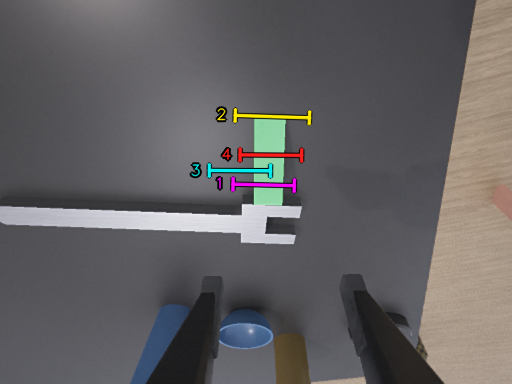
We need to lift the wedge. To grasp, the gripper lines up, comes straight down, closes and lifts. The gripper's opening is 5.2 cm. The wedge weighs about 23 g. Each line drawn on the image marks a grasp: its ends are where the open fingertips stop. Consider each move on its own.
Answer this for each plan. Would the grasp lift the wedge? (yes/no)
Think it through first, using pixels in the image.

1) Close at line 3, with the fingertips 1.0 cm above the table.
Open fingertips: (209, 170) and (270, 170)
Way in: a finger hits the wedge at (272, 185).
Answer: no

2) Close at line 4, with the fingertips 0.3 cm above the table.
Open fingertips: (240, 154) and (301, 155)
Way in: clear.
The fingers overlap it by 1.5 cm from their tips.
Width at the pads: 2.3 cm
Once gripped, the pads press on it head-on.
Weight: about 23 g
Center of mass: (268, 168), 0.9 cm horizontally from the middle of where it's gripped
The pads can hold that.
Answer: yes

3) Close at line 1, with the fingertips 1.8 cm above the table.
Open fingertips: (233, 184) and (294, 185)
Way in: clear.
The fingers overlap it by 0.8 cm from their tips.
Width at the pads: 2.4 cm
Once gripped, the pads press on it head-on.
Weight: about 23 g
Center of mass: (268, 168), 1.1 cm horizontally from the middle of where it's gripped
The pads can hold that.
Answer: yes
